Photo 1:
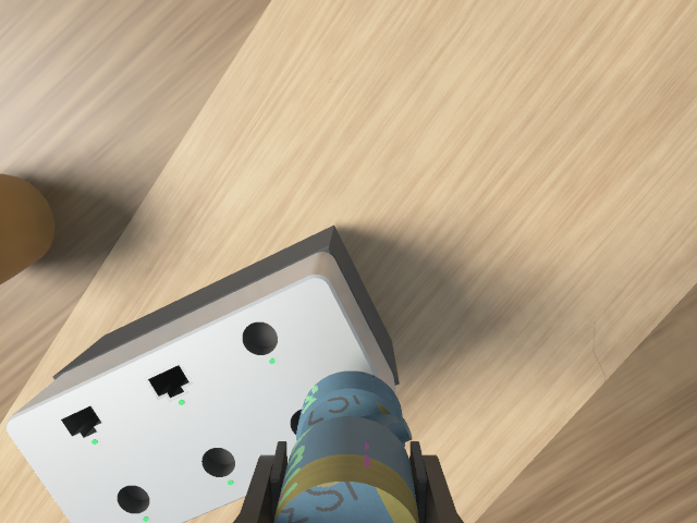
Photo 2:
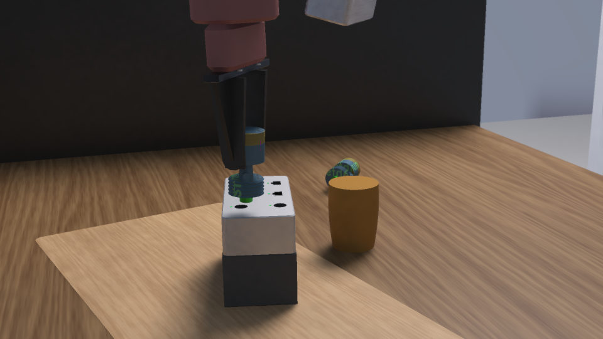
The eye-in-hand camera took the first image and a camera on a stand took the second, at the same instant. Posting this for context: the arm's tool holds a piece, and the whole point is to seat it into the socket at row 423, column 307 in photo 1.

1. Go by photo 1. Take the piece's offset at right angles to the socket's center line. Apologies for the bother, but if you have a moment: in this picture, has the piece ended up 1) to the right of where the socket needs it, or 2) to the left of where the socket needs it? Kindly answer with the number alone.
1
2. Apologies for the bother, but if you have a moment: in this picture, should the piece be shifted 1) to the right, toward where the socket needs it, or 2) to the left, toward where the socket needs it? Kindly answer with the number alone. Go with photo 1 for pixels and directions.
2
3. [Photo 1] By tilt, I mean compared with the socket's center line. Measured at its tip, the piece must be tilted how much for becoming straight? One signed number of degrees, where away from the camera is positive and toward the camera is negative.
-2°
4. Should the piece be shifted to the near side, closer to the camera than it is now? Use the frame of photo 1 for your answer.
No
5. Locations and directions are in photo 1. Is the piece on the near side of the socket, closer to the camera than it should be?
Yes
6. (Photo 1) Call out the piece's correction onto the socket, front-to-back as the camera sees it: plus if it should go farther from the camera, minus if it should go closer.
+14.1 mm
